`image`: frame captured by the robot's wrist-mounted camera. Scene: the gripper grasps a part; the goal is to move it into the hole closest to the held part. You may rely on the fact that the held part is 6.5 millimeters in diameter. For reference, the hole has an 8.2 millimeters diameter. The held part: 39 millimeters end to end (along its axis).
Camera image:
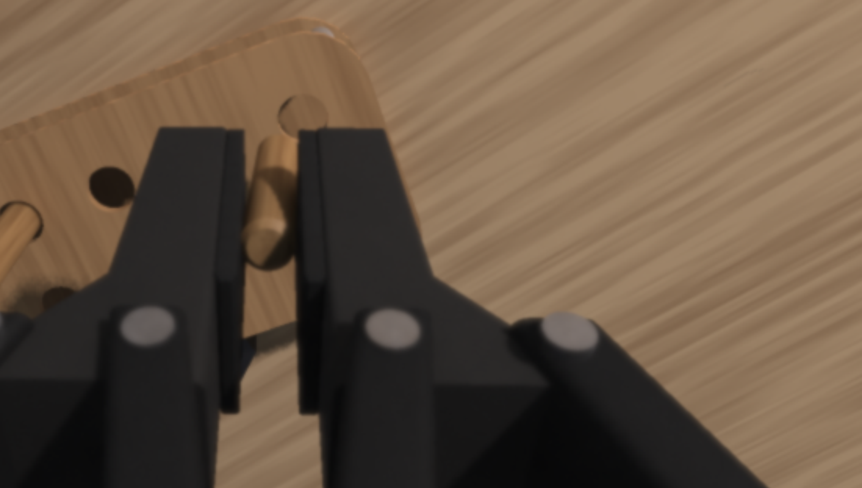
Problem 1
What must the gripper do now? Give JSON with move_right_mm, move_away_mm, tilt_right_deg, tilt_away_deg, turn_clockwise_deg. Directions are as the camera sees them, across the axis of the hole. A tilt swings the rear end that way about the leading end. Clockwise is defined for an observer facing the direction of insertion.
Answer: {"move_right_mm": 4.3, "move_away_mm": -3.2, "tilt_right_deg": 2, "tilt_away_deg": 2, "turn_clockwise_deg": 0}

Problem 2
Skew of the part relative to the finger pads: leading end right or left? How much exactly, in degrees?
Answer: Right, 2 degrees
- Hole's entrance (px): (302, 118)
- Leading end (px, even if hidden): (277, 152)
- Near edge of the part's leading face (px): (276, 138)
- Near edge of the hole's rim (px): (301, 94)
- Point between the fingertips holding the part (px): (270, 195)
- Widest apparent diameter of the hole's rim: 50 px
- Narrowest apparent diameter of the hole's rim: 48 px
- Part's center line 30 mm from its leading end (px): (270, 219)
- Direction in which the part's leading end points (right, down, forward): [0.06, -0.29, 0.95]
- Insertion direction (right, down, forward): [0.02, -0.32, 0.95]
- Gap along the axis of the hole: 7.2 mm
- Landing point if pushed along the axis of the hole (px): (277, 139)
